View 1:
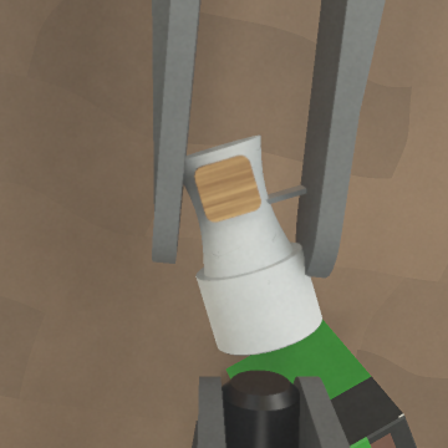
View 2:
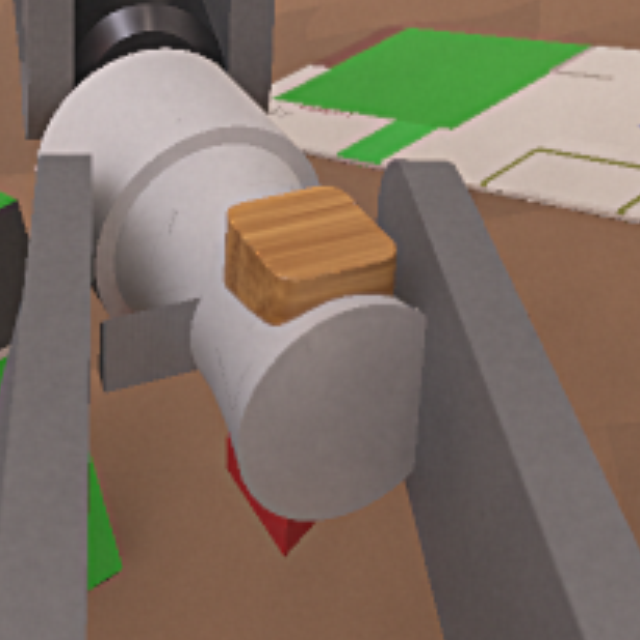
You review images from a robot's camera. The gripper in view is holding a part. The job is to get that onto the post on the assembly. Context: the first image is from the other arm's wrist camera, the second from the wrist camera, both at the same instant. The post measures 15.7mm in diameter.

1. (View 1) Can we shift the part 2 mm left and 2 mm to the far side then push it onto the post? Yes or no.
No. That move goes the wrong way. Tilt the part's back end 17° right, pivoting on its leading end. Shift the part 2 mm left and 2 mm to the near side. Then guide it straight on.
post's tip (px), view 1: (260, 382)
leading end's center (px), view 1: (269, 331)
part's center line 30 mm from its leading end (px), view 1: (227, 188)
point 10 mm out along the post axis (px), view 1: (260, 333)
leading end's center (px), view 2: (142, 151)
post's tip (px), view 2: (150, 84)
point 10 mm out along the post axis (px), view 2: (163, 133)
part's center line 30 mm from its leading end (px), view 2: (296, 346)
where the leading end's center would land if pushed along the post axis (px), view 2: (131, 102)
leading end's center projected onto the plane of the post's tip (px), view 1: (268, 378)

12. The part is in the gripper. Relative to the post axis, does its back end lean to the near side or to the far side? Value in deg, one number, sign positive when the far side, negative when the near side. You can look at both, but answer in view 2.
+6

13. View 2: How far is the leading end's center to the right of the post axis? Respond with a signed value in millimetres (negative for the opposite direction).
-2
